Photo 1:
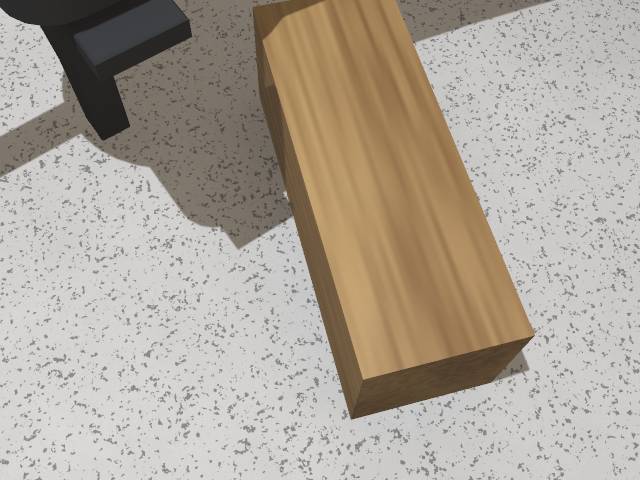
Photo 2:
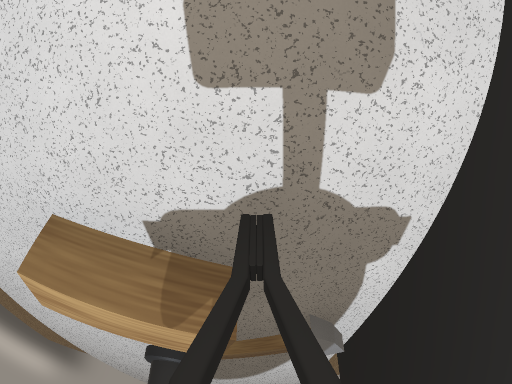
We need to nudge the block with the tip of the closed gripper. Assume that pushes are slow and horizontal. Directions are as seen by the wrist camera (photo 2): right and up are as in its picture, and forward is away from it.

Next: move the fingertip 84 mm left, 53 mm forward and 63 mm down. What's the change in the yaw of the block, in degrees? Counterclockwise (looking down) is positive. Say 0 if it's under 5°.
-38

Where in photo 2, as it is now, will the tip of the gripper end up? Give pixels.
[141, 297]

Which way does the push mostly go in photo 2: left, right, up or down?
left

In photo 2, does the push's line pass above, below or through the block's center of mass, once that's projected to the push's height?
Below it
